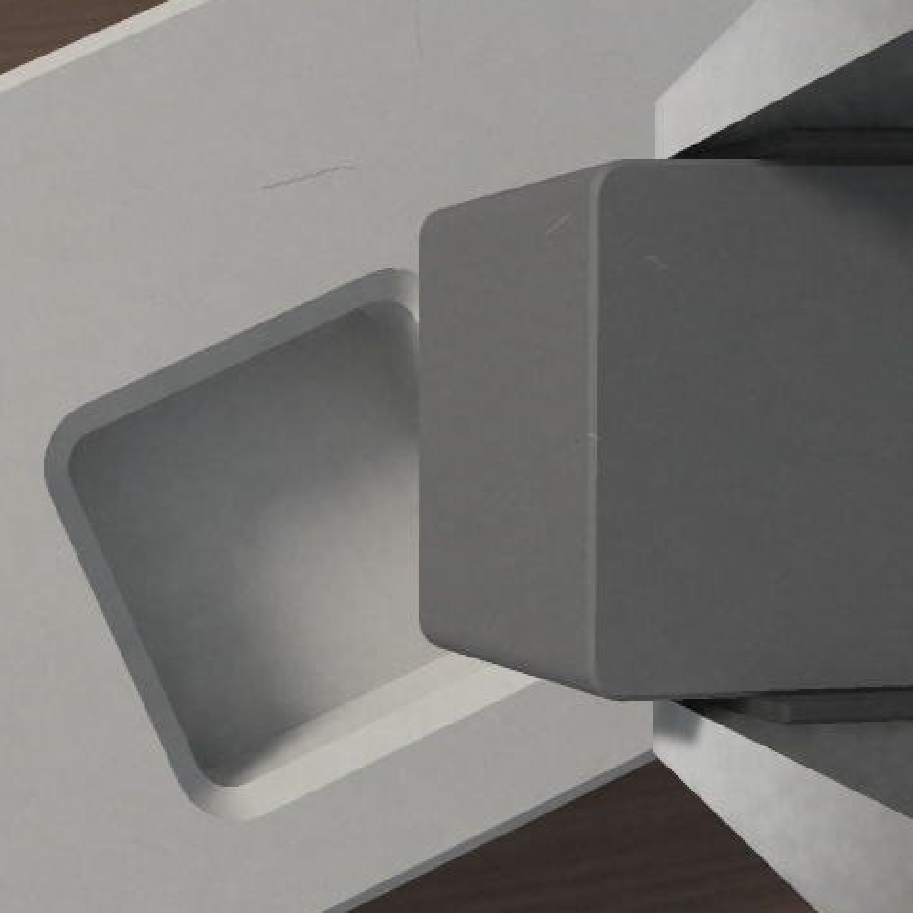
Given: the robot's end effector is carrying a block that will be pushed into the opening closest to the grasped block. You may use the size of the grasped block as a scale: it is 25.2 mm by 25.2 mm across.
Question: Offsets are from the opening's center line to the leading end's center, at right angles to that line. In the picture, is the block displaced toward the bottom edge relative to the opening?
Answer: No
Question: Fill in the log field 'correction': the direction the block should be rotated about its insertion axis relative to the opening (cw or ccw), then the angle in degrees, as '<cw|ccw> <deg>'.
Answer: ccw 24
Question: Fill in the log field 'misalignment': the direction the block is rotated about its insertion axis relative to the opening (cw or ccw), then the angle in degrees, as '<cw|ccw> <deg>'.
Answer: cw 24
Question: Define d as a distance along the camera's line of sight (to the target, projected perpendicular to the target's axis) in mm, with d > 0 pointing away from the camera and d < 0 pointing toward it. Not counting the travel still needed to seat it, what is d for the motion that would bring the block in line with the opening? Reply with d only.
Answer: -10.6
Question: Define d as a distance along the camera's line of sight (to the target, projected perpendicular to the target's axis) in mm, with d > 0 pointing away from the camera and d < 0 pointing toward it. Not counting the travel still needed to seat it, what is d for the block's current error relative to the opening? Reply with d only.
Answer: 10.6
